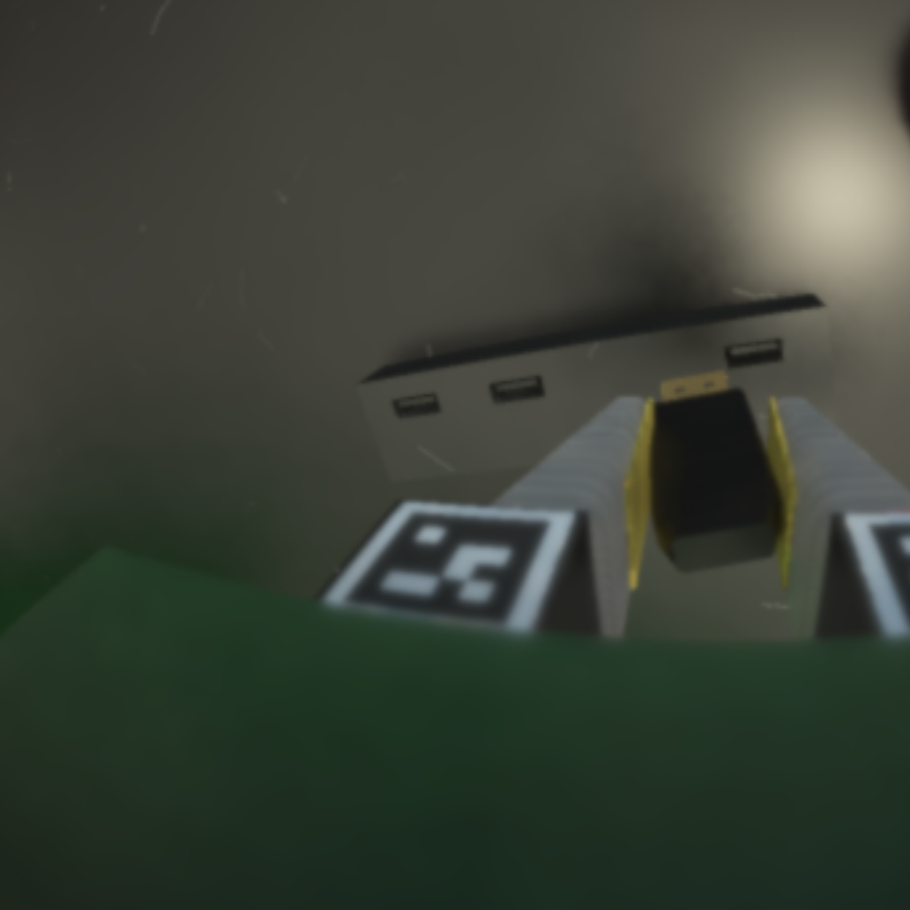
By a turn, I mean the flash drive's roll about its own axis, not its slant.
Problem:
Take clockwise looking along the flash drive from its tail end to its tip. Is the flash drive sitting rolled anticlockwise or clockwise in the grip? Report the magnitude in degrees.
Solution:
Anticlockwise, 9.3 degrees
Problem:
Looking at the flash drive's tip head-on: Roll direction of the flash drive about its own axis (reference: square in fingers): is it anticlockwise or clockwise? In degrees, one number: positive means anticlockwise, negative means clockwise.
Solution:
-9.3
